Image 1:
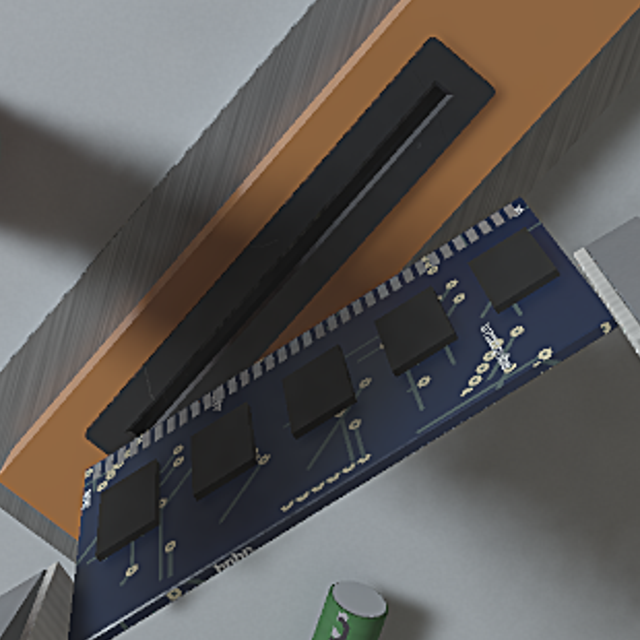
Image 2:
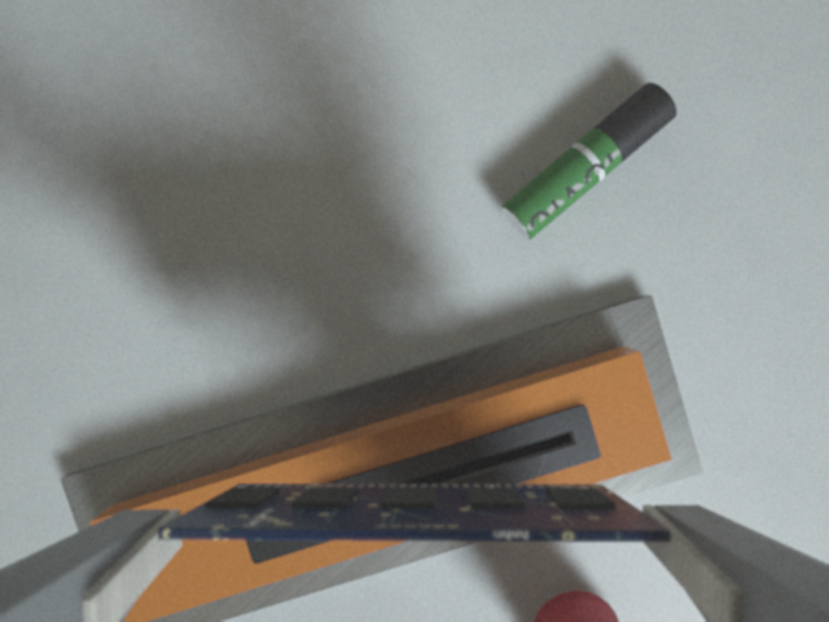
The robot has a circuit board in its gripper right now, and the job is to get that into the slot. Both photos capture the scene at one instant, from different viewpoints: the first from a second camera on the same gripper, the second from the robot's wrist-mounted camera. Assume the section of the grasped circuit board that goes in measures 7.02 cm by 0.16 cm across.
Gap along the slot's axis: 17.0 mm
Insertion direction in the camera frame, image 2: [-0.01, -0.06, 1.00]

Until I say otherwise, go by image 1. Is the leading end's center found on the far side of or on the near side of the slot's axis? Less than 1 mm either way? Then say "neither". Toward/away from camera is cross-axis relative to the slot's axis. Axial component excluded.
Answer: Far side

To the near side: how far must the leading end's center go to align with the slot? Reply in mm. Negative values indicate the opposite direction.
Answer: 4.1
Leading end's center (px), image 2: (418, 487)
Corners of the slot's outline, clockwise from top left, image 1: (432, 89), (443, 99), (144, 437), (132, 428)
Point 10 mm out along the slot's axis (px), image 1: (281, 291)

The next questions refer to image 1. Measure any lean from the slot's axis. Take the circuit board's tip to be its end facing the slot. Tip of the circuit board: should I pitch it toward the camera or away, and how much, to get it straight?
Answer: Away, 5.9°

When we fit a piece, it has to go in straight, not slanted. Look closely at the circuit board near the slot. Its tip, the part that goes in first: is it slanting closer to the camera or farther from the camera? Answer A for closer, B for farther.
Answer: A
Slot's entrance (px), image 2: (418, 485)
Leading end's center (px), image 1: (303, 338)
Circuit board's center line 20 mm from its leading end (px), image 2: (414, 510)
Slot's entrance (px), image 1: (283, 269)

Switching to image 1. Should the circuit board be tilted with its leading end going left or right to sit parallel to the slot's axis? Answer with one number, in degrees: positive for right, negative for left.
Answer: 7.4
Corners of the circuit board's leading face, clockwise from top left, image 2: (246, 483), (594, 484), (594, 492), (246, 491)

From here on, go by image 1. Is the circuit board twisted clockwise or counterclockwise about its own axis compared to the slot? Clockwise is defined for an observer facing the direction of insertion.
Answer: Clockwise

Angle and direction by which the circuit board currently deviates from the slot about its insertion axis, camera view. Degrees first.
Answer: 16.9° clockwise
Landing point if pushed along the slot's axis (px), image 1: (304, 296)
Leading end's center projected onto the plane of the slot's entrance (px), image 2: (417, 461)
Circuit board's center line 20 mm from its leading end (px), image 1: (321, 416)
